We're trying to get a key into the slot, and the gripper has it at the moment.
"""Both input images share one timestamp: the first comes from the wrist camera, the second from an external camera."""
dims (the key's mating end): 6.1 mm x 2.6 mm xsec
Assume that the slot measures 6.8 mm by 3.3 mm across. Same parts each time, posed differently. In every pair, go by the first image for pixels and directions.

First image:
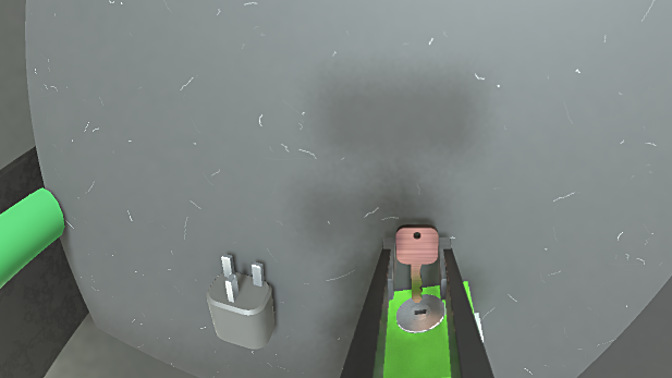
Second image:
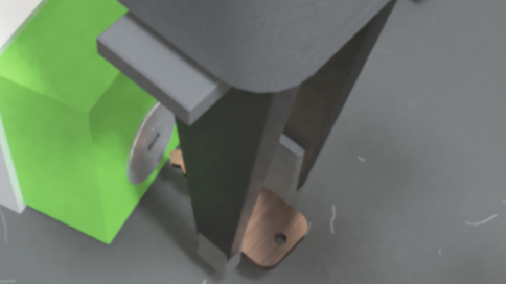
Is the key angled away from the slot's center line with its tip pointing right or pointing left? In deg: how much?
left, 15°

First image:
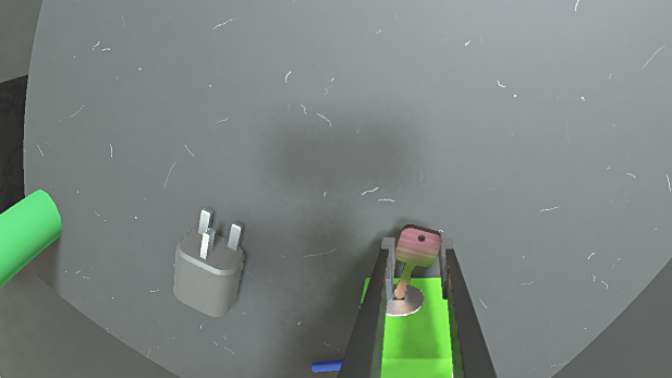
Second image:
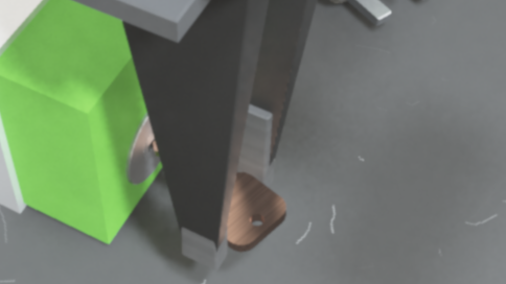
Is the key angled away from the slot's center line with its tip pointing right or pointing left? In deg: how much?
left, 17°
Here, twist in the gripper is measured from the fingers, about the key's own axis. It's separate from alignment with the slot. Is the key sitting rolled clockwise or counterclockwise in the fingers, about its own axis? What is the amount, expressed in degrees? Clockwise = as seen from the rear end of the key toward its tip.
clockwise, 1°
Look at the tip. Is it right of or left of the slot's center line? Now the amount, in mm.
0.0 mm

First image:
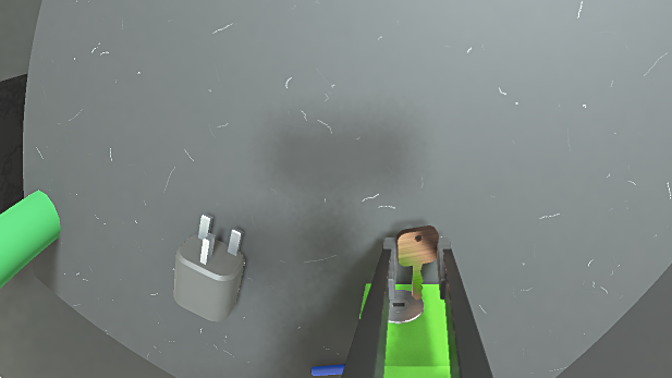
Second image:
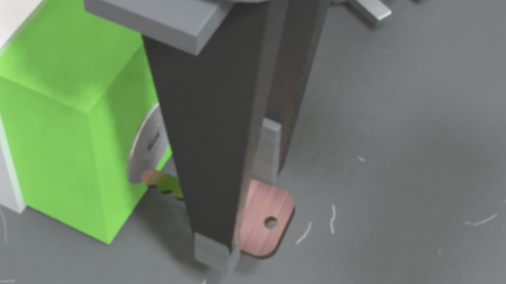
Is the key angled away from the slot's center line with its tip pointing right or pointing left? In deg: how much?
0°
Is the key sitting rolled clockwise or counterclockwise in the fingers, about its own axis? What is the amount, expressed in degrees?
counterclockwise, 15°
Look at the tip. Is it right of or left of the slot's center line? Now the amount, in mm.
right, 10.7 mm

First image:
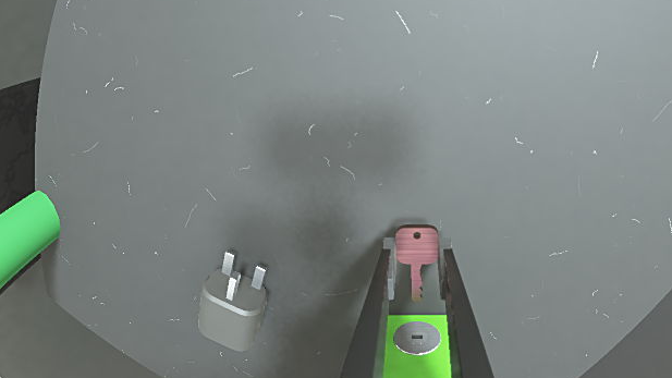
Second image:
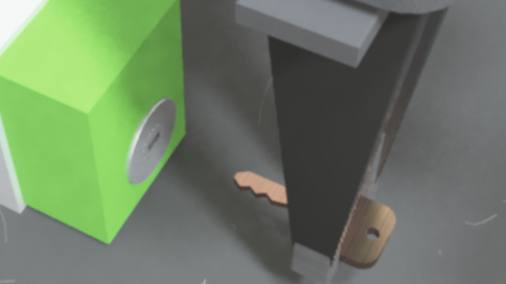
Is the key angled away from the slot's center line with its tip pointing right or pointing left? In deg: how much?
0°
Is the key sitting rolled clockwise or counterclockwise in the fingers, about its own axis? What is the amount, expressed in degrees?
0°
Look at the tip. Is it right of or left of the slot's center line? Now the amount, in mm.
0.0 mm

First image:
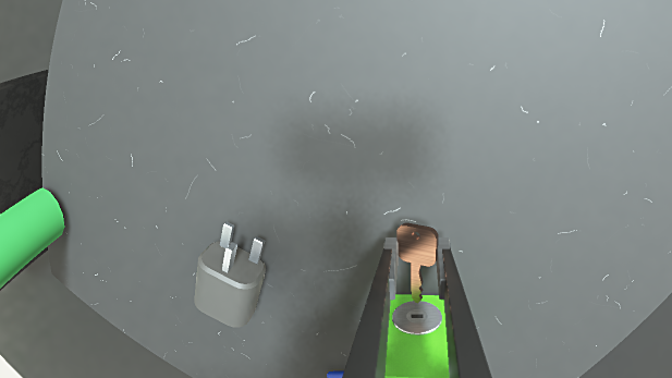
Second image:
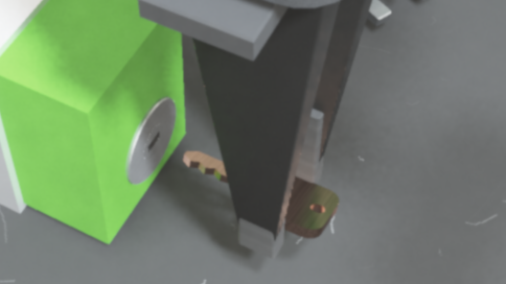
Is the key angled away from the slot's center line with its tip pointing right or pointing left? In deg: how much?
0°
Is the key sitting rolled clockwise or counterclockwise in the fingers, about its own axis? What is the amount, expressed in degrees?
clockwise, 22°
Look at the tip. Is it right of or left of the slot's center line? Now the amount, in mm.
right, 0.2 mm
